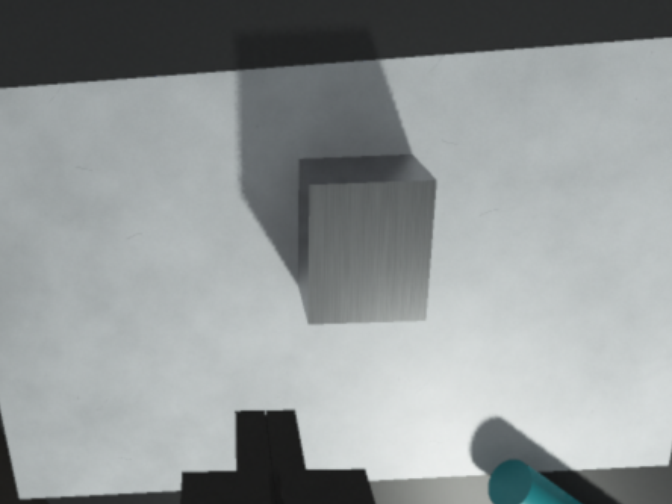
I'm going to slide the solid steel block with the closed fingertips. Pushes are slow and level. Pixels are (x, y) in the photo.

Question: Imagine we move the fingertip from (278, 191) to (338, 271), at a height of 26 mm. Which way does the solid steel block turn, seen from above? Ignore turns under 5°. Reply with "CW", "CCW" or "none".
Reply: CCW
